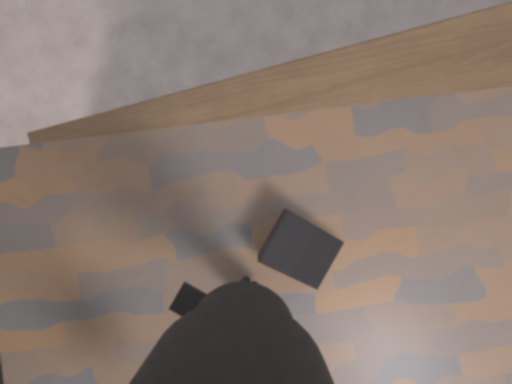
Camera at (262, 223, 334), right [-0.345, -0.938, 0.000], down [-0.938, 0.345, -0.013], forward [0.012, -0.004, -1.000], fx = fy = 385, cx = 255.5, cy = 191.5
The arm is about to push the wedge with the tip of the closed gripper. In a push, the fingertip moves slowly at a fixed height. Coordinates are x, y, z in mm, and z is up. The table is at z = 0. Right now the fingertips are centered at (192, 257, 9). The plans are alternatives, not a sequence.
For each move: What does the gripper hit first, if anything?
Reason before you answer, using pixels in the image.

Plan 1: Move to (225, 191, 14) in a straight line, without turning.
Path of the gripper's tip: (246, 289) to (307, 225)
Height above the table: 9 mm to 14 mm
After 19 mm, a finger hits the wedge at (273, 268).
Answer: The wedge

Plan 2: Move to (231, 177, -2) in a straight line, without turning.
Path of the gripper's tip: (246, 289) to (317, 211)
Height above the table: 9 mm to -2 mm
After 19 mm, a finger hits the wedge at (273, 269).
Answer: The wedge

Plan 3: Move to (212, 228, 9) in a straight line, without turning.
Path of the gripper's tip: (246, 289) to (271, 254)
Height above the table: 9 mm to 9 mm
After 19 mm, a finger hits the wedge at (270, 267).
Answer: The wedge
